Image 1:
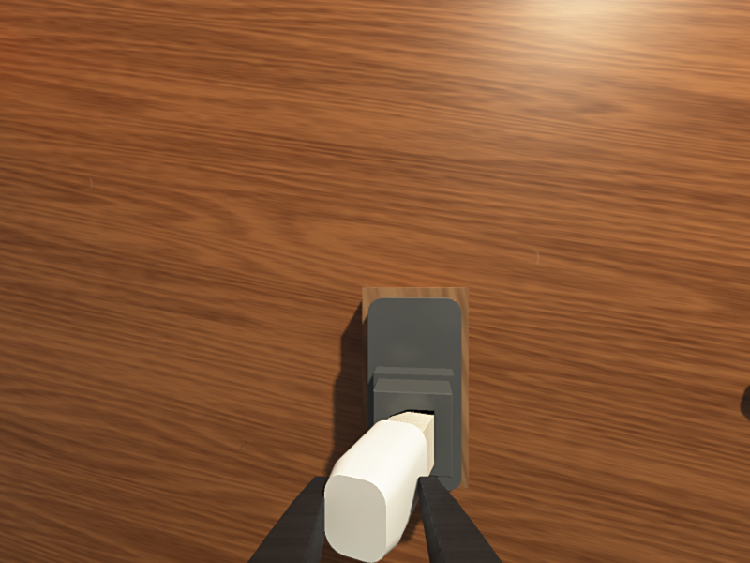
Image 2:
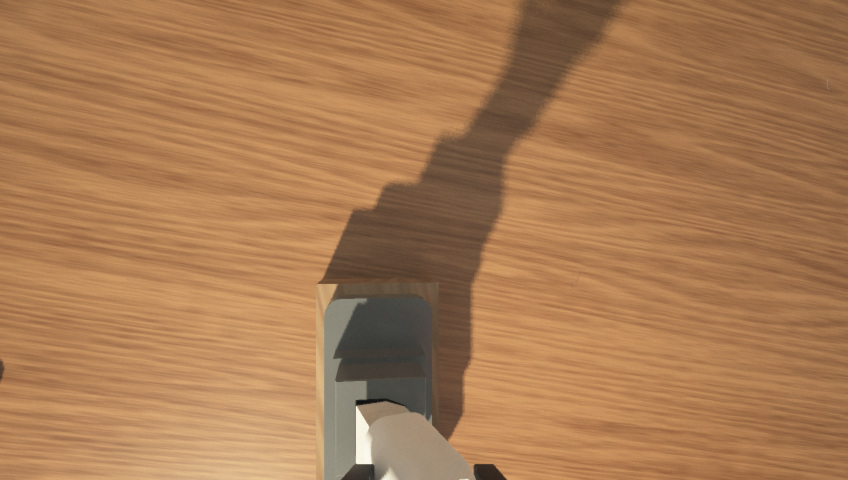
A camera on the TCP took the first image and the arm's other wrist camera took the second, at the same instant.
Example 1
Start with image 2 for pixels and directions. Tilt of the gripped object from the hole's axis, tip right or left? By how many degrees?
15 degrees left
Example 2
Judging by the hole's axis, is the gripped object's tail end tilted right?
yes
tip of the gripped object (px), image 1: [412, 436]
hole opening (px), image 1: [412, 433]
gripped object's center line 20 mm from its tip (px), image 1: [393, 463]
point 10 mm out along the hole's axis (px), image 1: [411, 446]
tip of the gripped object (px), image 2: [380, 429]
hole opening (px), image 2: [381, 426]
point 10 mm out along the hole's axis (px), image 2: [382, 442]
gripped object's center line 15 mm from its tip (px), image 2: [396, 453]
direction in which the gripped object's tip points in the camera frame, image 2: [-0.37, 0.00, 0.93]
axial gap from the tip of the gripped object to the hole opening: 2.0 mm
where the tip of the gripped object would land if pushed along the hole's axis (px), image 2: [380, 426]
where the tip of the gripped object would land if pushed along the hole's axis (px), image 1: [412, 433]
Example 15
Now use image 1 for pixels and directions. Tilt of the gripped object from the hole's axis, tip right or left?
right
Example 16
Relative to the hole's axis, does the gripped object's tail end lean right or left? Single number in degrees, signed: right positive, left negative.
-15
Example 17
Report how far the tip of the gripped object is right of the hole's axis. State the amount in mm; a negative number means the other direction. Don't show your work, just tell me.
0.1
